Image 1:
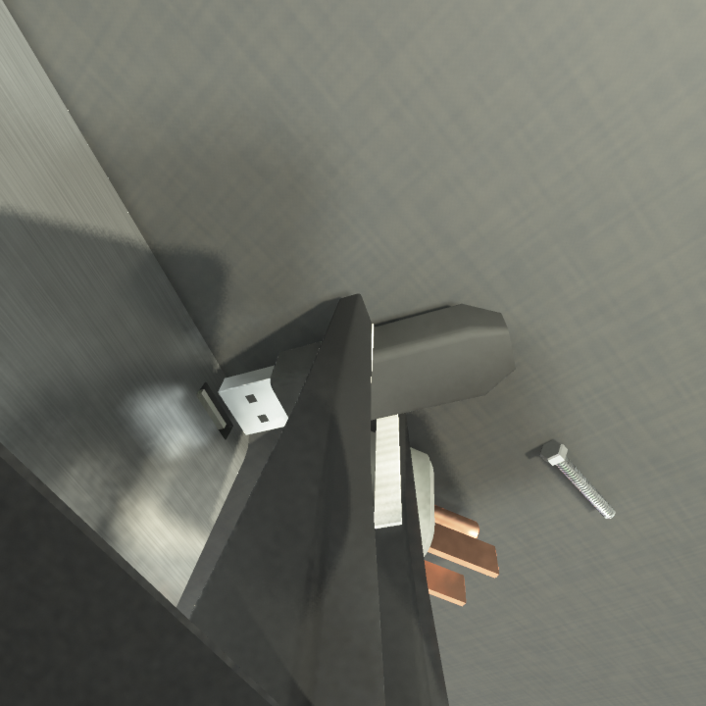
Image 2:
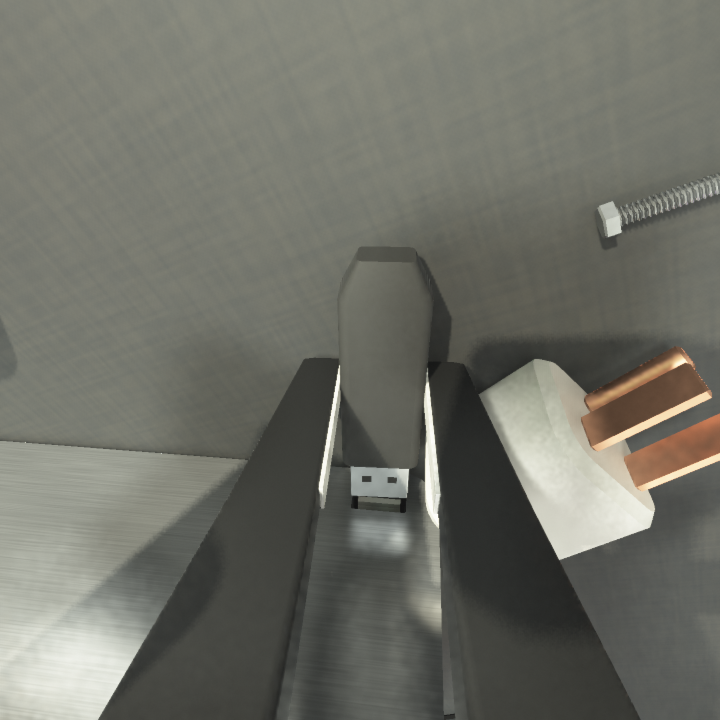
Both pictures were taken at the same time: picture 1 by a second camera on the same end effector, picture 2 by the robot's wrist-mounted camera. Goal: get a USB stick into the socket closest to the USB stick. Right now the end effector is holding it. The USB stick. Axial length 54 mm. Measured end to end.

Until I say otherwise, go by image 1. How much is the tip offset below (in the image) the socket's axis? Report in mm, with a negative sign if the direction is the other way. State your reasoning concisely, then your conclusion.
Tip at (234, 407), socket at (215, 411)
Gap along the axis ≈ 4.5 mm
Pushed straight in, it lands at (215, 411)
Its miss has a component of 0.2 px toward the bottom of the picture
Scale that way ≈ 4.9 px/mm
Offset = 0.2 / 4.9 = 0.0 mm
Answer: 0.0
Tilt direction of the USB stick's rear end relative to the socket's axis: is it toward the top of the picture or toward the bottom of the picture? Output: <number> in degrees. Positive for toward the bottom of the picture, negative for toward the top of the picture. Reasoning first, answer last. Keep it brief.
Tip at (234, 407)
50 mm back along its center line: (485, 346)
If it were straight, that would be at (487, 352)
The difference has a component of 6.1 px toward the top of the picture
At about 5.81 px/mm, that's 6.1 / 5.81 = 1.0 mm
Its rear end leans asin(1.0 / 50) = 1° that way, so its tip points toward the bottom of the picture
Answer: -1
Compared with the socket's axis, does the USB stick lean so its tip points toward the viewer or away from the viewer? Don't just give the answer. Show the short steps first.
If it were straight, the USB stick would be seen about 57° from end-on
It's seen about 61° from end-on
Its rear end leans 61 - 57 = 4° away from the viewer, so its tip points toward the viewer
Answer: toward
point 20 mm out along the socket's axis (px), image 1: (303, 392)
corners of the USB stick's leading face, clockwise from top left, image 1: (223, 377), (250, 420), (245, 435), (216, 392)
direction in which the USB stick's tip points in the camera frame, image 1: [-0.94, 0.24, 0.23]
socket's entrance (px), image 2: (378, 501)
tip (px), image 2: (379, 489)
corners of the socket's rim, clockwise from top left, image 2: (353, 490), (406, 495), (405, 513), (350, 508)
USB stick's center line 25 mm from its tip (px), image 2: (381, 400)
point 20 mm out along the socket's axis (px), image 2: (379, 440)
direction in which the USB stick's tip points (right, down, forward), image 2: [0.00, 0.83, 0.56]
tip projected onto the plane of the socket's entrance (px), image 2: (379, 501)
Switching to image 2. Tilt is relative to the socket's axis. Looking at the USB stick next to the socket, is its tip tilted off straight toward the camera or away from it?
Its tip is tilted off toward the camera.
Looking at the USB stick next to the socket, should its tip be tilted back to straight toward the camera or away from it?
Its tip should be tilted back away from the camera.
